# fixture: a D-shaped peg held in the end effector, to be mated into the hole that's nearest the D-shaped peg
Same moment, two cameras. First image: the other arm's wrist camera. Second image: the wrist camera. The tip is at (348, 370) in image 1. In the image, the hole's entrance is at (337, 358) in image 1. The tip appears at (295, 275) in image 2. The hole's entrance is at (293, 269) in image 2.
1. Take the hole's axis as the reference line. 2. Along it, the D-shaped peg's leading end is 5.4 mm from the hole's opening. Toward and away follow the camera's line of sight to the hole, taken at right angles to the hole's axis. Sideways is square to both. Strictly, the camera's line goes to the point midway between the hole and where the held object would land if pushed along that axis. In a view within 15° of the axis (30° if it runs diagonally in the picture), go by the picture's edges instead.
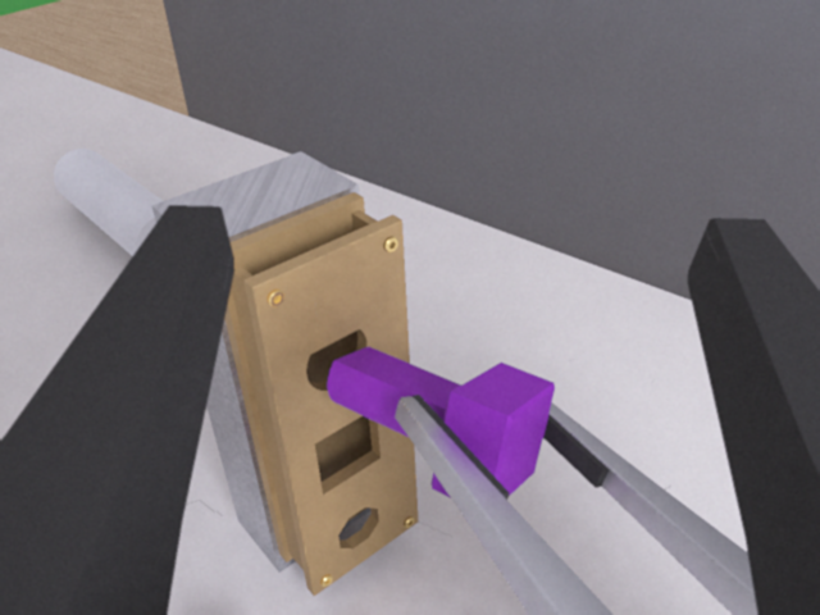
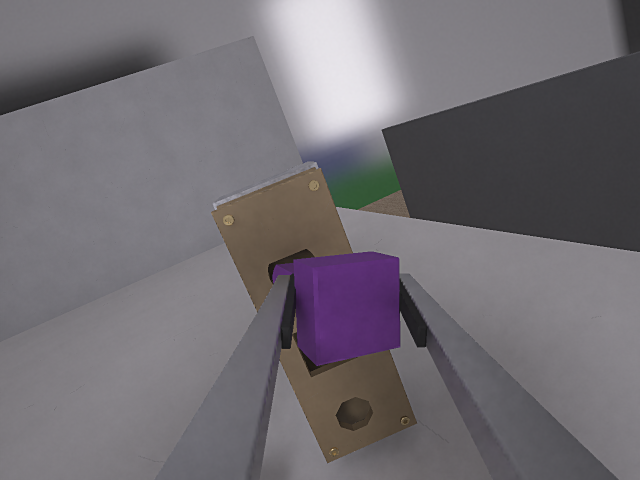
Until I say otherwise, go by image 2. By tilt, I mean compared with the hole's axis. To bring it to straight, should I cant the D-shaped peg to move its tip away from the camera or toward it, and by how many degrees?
Tip toward the camera, 3°
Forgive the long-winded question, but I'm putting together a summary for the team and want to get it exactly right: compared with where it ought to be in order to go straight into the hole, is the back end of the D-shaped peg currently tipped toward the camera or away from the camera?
Toward
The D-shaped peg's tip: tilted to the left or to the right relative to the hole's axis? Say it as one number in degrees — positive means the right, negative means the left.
-16
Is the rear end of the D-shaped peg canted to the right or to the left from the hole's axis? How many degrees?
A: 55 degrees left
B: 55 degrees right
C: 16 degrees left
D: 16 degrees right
D
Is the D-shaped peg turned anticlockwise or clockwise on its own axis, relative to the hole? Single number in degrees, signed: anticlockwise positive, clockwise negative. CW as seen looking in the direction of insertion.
-20
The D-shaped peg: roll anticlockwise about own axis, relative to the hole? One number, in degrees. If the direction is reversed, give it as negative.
-20
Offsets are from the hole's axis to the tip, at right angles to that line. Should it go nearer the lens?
Yes
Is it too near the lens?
No
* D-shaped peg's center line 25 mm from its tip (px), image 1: (419, 401)
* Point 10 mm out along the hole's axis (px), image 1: (357, 375)
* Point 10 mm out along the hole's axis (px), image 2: (295, 276)
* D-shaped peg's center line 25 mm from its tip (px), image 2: (317, 287)
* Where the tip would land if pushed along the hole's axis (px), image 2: (294, 272)
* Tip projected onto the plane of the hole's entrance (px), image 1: (337, 361)
